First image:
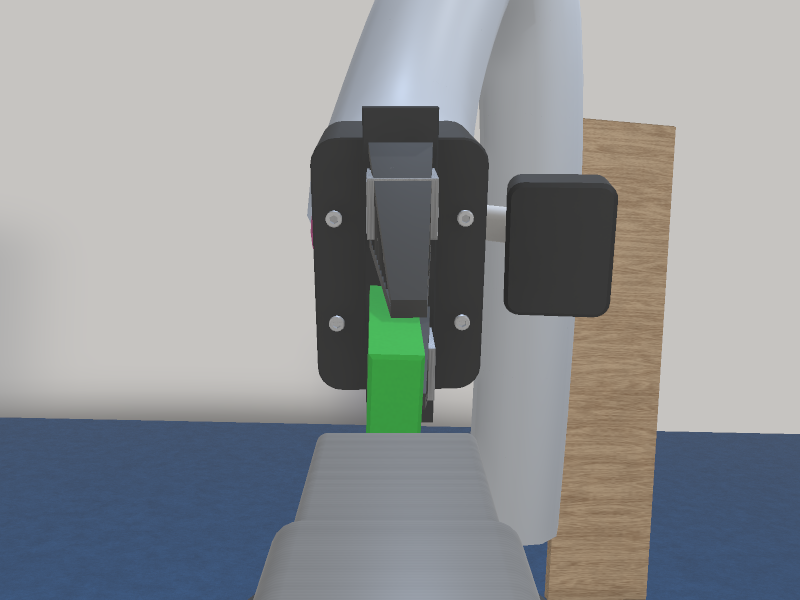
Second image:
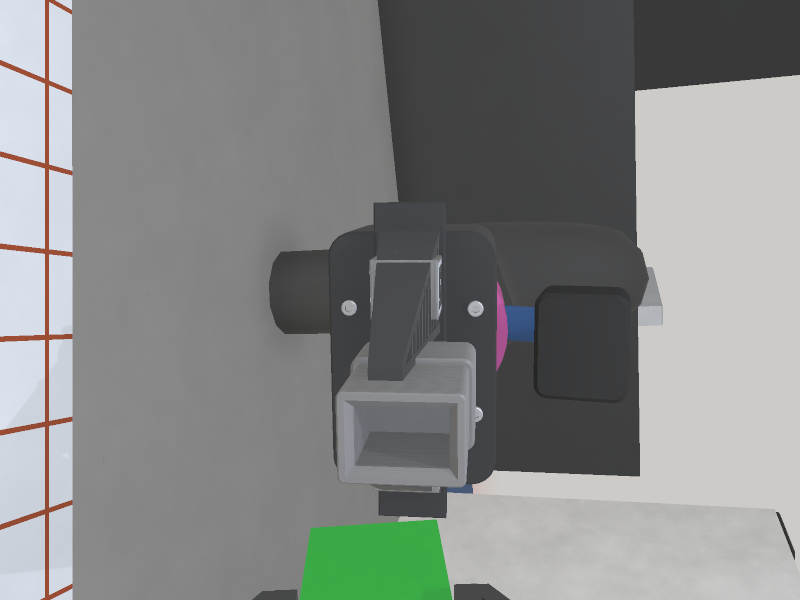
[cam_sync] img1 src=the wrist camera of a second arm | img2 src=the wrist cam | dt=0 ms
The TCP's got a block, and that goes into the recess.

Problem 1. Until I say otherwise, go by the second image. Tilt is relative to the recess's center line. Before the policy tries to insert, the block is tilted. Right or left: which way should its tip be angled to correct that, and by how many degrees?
Right, 9.0 degrees
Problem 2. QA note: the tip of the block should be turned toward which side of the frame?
Right
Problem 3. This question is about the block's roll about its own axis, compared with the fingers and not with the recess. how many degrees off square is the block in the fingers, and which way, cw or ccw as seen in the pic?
2.3° ccw
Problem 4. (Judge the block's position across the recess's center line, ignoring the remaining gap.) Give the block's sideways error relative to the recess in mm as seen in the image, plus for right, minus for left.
+2.0 mm
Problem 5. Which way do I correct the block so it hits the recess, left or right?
left
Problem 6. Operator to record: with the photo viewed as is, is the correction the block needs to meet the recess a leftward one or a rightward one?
Leftward
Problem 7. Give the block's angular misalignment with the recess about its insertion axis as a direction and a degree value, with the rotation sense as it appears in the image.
anticlockwise 2.3 deg
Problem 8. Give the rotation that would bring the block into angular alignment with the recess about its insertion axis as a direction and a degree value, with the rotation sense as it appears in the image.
clockwise 2.3 deg
